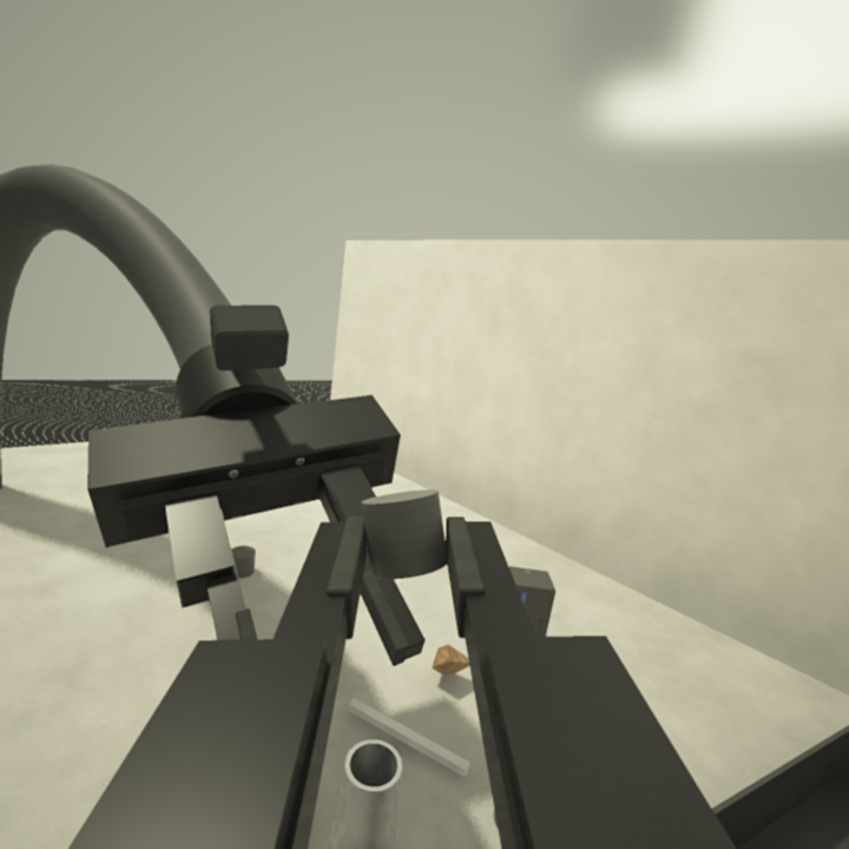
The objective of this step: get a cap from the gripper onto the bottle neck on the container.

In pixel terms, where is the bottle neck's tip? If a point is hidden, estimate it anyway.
x=373, y=764
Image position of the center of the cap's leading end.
x=409, y=567
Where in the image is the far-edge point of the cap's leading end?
x=413, y=557
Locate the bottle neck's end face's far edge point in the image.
x=377, y=739
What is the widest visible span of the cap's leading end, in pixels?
78 px
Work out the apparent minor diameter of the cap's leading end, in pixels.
20 px
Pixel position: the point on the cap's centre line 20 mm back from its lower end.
x=400, y=500
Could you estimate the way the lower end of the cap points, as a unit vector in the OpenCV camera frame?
[0.14, 0.99, -0.02]
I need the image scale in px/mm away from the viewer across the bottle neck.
2.8
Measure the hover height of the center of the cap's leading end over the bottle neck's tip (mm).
70 mm
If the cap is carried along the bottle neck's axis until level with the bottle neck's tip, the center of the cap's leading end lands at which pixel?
x=382, y=758
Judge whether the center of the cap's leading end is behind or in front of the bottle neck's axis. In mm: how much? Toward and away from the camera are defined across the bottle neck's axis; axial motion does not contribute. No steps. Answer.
behind, 3 mm
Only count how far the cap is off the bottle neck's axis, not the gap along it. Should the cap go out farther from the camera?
No
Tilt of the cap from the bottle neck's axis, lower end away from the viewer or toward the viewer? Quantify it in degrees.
toward, 14°
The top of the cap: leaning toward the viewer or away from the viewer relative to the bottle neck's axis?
away
